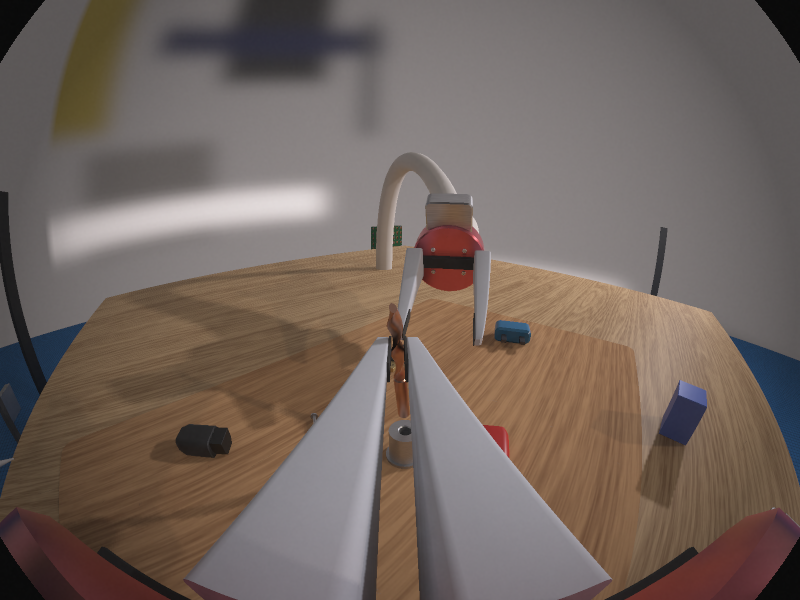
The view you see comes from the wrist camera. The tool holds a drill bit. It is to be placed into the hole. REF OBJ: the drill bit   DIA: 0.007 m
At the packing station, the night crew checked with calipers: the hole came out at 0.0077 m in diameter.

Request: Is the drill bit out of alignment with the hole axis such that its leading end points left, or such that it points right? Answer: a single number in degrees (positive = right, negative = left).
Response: 4

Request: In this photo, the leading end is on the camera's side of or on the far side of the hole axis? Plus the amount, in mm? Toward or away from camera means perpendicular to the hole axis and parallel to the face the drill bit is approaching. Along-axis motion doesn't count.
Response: 5.0 mm to the far side

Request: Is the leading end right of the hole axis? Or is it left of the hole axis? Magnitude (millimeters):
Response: 1.1 mm left

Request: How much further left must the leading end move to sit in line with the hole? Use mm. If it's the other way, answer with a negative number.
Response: -1.1

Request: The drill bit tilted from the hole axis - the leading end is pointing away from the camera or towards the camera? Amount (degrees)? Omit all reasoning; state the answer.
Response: 18 degrees away

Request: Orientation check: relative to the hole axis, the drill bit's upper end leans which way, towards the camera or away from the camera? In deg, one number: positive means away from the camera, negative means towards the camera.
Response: -18

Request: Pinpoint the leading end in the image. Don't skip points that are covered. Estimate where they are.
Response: [403, 413]

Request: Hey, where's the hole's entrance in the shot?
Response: [405, 430]

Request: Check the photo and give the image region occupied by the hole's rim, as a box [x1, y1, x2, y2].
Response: [398, 426, 411, 434]

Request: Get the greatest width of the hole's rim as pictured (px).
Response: 13

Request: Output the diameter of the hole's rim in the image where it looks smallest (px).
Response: 8

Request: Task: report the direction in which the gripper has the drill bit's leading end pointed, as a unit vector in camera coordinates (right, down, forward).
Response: [0.06, 0.81, 0.58]

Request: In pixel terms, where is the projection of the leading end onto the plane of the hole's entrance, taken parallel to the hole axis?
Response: [403, 425]

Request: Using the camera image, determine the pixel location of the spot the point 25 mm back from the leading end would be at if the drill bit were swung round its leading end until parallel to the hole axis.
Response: [404, 380]
